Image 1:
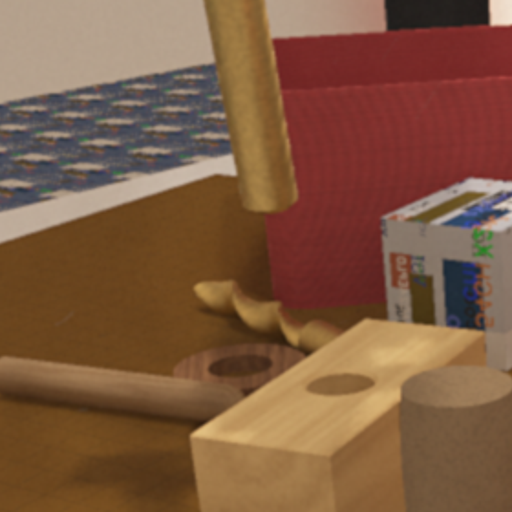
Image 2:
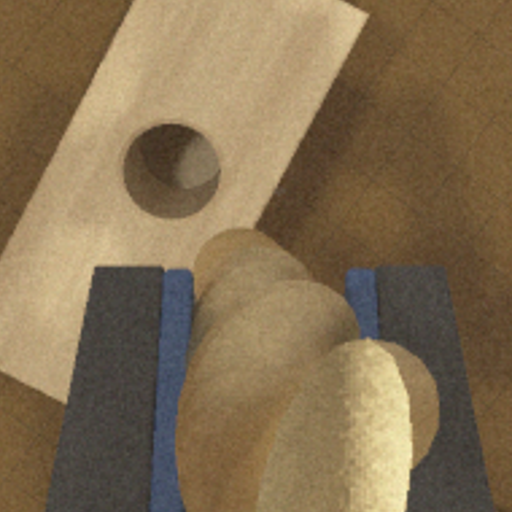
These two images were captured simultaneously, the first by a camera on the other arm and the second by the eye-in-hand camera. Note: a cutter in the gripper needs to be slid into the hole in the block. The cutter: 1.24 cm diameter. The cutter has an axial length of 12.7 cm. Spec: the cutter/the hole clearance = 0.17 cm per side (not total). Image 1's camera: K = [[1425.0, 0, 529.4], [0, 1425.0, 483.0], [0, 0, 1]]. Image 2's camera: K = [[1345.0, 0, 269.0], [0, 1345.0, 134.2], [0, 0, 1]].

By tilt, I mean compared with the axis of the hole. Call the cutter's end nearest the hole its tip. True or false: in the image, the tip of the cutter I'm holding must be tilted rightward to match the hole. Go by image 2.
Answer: True

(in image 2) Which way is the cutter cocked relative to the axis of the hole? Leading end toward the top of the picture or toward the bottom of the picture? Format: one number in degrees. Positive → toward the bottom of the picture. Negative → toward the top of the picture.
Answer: 9.4

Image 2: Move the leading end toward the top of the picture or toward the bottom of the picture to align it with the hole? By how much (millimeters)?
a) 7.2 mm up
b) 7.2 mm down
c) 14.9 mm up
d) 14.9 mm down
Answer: a
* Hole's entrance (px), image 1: (340, 381)
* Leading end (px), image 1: (270, 204)
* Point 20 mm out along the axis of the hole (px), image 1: (332, 298)
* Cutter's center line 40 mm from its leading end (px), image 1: (238, 24)
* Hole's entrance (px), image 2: (171, 172)
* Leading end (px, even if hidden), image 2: (239, 274)
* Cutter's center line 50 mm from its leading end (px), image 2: (254, 309)
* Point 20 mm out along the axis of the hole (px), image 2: (161, 193)
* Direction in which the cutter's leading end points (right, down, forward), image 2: [-0.05, 0.04, 1.00]
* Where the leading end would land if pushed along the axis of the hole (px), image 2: (245, 217)
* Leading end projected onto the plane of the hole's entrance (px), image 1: (289, 374)

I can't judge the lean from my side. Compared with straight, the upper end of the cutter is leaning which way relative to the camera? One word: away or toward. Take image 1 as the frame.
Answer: toward
